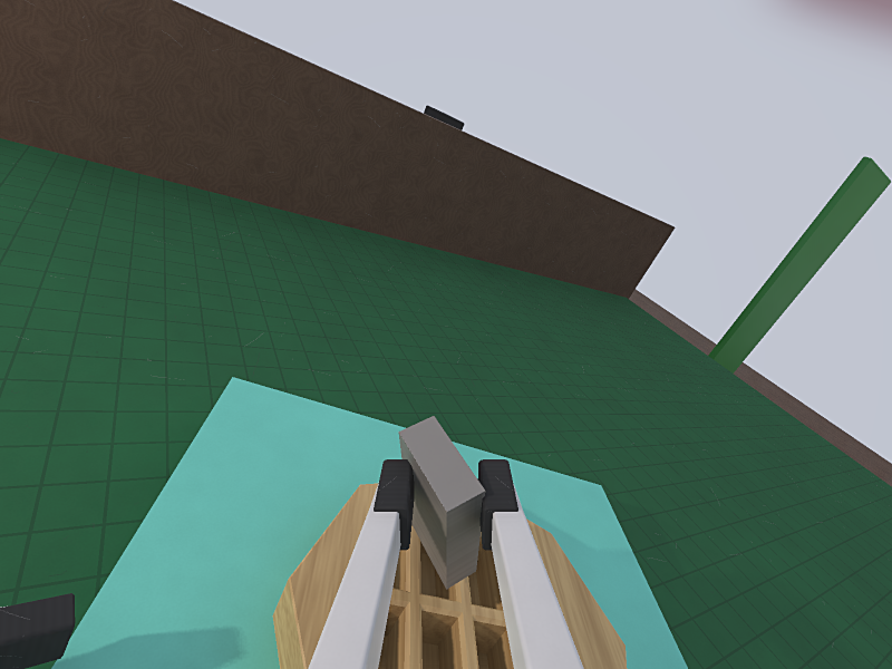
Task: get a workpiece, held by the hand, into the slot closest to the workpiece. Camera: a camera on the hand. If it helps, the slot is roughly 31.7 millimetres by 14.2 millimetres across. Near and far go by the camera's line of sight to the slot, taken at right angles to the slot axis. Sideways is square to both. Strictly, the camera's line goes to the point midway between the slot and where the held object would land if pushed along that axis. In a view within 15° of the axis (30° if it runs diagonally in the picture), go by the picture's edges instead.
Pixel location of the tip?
(441, 543)

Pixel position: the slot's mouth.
(438, 556)

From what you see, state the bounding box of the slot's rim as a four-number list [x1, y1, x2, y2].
[421, 519, 458, 598]

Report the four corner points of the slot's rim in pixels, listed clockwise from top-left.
(421, 519), (451, 527), (458, 598), (422, 591)

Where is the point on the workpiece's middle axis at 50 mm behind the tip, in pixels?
(440, 475)

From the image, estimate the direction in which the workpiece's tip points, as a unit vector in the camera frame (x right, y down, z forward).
[0.00, 0.73, 0.68]

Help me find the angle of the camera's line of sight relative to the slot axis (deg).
43°

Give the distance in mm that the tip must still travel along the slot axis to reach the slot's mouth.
9.7 mm

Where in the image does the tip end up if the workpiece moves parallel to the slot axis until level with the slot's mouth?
(431, 559)

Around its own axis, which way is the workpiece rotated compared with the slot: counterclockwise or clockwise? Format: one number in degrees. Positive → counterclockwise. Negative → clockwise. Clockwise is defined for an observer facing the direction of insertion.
29

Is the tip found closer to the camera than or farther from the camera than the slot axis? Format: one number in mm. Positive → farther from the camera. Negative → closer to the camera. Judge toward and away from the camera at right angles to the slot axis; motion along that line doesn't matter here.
-3.3

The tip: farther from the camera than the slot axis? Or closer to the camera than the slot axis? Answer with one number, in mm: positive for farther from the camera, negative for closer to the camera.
-3.3

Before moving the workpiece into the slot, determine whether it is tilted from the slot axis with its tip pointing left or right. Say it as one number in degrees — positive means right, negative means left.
13

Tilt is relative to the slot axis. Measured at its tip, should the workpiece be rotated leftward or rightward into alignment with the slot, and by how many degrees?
Leftward, 13°

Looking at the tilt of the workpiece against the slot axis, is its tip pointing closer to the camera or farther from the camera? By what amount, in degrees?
farther, 26°

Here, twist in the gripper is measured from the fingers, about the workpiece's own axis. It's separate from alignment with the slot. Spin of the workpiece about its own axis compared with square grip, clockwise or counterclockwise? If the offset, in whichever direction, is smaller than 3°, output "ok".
counterclockwise

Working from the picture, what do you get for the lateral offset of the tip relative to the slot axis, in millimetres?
3.7 mm
